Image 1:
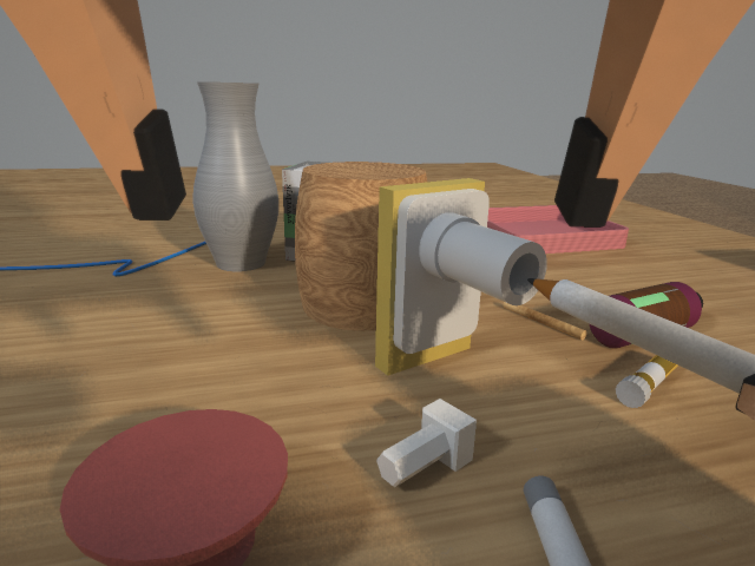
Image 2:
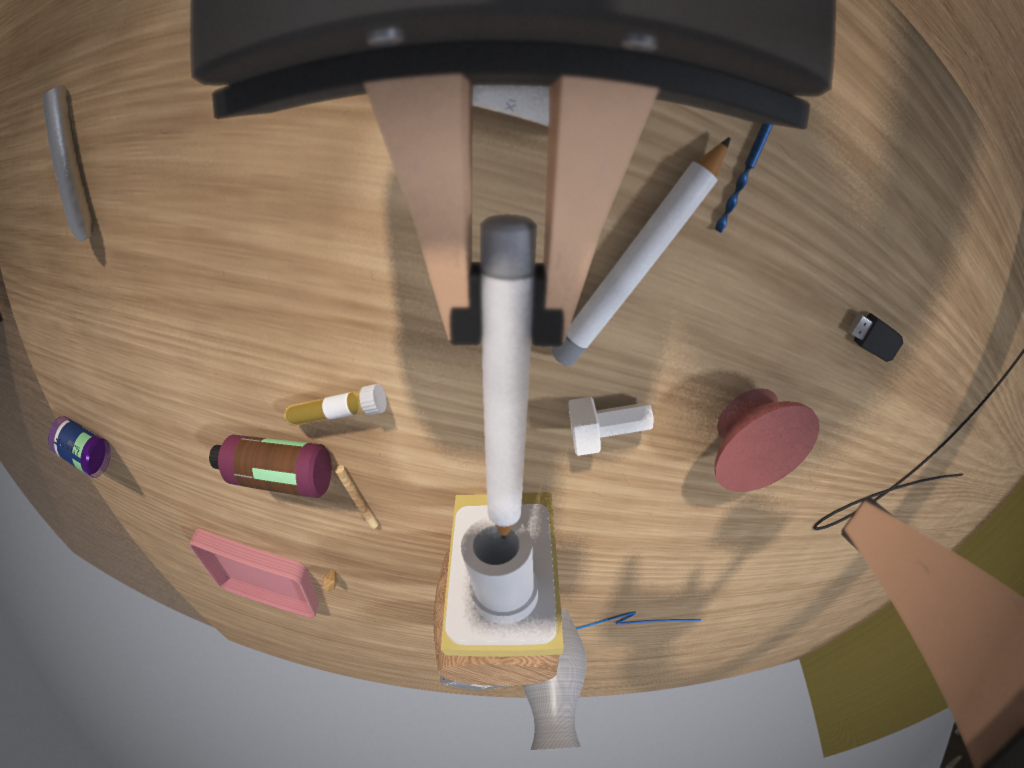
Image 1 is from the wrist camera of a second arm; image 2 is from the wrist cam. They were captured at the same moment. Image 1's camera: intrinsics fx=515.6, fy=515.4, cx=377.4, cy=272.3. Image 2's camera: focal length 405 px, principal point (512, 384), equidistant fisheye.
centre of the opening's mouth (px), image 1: (524, 274)
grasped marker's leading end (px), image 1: (528, 279)
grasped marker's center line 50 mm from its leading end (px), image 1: (642, 329)
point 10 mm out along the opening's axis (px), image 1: (544, 281)
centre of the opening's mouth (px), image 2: (496, 544)
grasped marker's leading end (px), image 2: (503, 537)
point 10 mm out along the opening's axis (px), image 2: (493, 531)
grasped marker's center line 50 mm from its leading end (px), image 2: (505, 444)
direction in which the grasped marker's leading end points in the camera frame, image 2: [-0.02, 0.80, 0.60]
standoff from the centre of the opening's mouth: 5.0 mm
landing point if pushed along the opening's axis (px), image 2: (504, 544)
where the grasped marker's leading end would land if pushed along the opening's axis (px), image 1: (518, 275)
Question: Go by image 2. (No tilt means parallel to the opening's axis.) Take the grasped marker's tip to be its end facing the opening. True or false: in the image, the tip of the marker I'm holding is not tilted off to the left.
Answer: False
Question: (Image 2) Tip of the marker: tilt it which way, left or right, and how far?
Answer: 4° to the right
